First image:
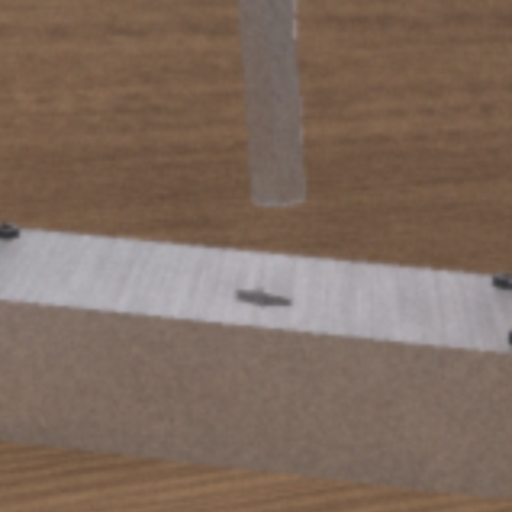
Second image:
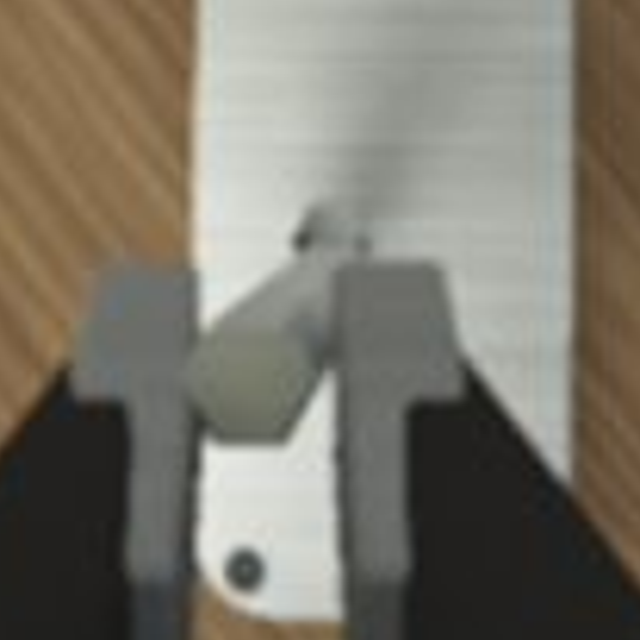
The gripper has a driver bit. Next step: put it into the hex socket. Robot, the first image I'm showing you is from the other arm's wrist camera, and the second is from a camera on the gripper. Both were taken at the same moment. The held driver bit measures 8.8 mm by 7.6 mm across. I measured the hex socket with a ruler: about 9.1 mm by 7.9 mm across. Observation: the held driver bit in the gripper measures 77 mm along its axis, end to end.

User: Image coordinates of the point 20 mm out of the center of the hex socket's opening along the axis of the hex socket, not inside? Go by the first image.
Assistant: (275, 164)

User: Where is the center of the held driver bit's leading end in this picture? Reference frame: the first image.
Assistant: (279, 199)

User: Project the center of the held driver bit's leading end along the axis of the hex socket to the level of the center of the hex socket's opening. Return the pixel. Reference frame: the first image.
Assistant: (270, 298)

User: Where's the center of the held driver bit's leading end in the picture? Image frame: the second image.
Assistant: (332, 282)

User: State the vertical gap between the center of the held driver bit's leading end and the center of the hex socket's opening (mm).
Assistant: 14.8 mm

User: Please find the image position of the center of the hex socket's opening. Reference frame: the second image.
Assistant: (332, 243)

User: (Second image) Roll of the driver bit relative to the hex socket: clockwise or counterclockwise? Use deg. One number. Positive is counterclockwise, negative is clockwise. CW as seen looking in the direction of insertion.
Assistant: 0

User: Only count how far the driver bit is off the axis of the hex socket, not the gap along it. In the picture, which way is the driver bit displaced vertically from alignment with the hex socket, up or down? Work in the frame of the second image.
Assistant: Down

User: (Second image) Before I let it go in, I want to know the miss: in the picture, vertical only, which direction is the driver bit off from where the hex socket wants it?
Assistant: Down

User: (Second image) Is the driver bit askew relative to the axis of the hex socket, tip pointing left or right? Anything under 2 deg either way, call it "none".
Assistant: right

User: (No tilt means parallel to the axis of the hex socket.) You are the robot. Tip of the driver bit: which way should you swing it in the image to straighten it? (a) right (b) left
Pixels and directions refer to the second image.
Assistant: b

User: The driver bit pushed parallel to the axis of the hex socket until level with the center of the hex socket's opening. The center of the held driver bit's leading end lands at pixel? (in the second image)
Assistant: (333, 252)

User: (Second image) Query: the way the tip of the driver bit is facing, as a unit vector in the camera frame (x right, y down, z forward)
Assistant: [0.10, 0.13, 0.99]

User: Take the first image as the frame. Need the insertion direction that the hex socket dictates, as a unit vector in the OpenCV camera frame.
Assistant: [-0.06, 0.98, 0.20]

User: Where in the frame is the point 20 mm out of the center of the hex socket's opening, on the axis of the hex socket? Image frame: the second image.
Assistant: (331, 284)

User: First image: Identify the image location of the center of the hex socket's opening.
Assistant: (263, 297)

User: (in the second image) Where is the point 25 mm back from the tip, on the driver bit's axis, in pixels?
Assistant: (314, 304)

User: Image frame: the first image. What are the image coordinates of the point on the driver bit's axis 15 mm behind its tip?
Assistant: (272, 99)

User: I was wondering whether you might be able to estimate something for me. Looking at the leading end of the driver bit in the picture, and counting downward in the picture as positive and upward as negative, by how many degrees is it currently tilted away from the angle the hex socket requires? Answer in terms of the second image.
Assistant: +8°
